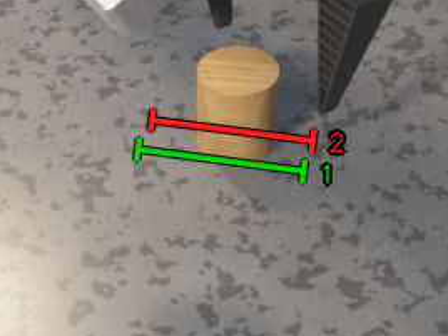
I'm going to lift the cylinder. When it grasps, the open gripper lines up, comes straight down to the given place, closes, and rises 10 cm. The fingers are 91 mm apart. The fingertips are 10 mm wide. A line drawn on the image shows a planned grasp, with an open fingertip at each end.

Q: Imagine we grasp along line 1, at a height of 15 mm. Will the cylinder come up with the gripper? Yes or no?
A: No
